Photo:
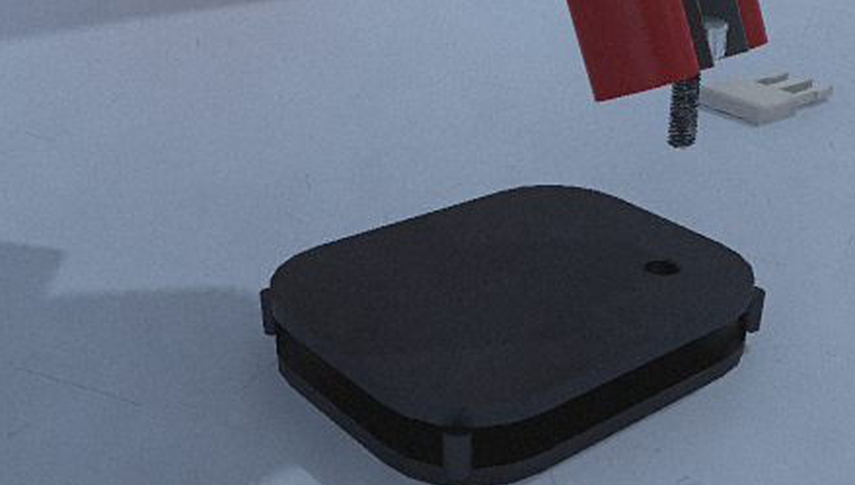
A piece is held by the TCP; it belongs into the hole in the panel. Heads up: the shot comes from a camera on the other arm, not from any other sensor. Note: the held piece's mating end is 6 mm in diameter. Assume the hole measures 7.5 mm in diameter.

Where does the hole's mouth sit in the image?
(661, 266)

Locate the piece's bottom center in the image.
(681, 144)

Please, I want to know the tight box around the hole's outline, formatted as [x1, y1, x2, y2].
[643, 258, 679, 274]

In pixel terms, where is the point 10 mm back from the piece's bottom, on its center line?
(684, 96)

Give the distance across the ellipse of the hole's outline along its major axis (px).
36 px

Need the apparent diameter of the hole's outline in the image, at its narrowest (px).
16 px

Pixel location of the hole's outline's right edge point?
(679, 267)

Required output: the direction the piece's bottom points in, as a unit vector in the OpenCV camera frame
[-0.02, 0.87, 0.49]

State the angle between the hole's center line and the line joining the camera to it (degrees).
64°

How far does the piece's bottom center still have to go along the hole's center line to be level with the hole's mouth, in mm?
24.5 mm

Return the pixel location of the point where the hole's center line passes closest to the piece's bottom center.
(673, 156)

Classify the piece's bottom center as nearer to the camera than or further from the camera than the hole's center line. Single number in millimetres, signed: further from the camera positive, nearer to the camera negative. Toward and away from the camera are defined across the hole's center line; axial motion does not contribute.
7.3

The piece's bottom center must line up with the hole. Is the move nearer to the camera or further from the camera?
nearer

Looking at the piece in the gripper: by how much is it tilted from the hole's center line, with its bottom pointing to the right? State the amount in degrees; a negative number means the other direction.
2

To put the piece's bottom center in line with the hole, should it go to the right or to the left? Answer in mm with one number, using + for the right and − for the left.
-1.4

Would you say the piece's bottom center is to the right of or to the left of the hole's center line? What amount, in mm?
right, 1.4 mm
